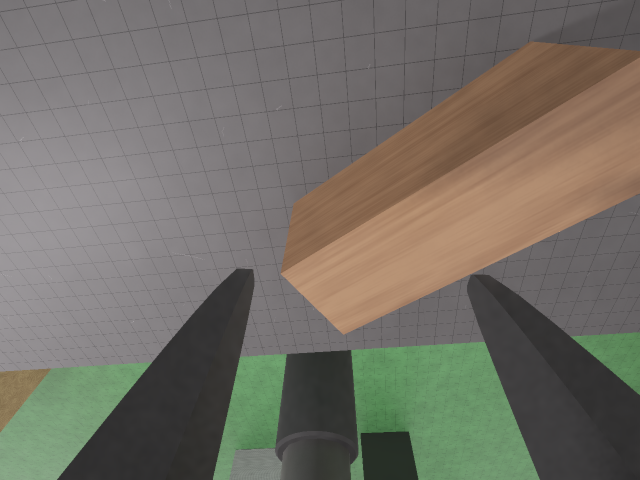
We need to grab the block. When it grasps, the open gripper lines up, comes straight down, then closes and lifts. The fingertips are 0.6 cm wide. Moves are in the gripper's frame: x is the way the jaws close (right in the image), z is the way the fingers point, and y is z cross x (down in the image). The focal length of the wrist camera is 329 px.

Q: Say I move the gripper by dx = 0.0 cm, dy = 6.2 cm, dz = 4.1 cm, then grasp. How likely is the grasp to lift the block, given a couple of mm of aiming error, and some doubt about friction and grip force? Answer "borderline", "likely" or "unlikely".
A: unlikely

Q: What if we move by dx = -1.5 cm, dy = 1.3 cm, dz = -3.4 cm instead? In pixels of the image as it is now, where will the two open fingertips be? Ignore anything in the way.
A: [181, 388] and [444, 395]

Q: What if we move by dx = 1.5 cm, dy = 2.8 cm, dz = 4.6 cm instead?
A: [305, 261] and [451, 264]

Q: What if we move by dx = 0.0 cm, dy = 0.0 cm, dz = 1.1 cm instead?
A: [259, 256] and [457, 261]

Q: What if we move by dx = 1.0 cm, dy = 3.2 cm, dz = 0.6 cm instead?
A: [288, 327] and [467, 331]

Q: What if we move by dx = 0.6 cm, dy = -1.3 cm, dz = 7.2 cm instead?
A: [289, 164] and [436, 167]

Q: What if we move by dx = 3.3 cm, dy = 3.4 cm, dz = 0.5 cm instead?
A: [342, 333] and [521, 337]

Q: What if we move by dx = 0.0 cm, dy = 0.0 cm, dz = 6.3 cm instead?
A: [277, 196] and [423, 199]

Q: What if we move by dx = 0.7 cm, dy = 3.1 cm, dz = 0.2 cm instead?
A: [278, 332] and [462, 337]
